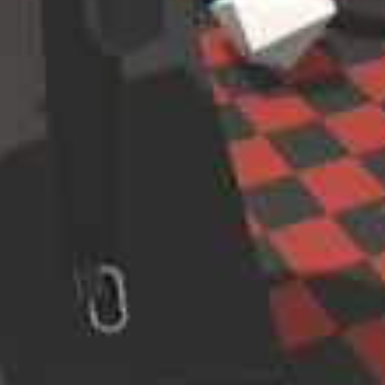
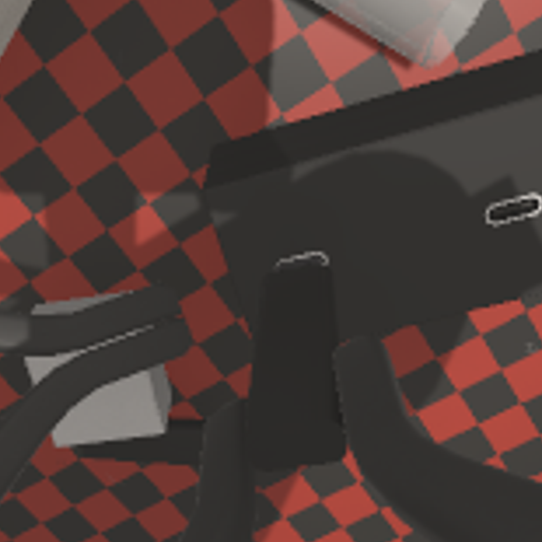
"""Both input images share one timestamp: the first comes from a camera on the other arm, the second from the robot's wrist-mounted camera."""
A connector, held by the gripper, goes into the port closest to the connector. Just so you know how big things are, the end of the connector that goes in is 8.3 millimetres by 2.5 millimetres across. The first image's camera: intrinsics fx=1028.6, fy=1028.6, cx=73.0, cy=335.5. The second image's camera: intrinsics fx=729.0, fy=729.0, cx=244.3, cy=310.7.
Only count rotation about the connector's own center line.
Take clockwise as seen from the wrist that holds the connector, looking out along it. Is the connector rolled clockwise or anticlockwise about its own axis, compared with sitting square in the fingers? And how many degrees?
19 degrees clockwise
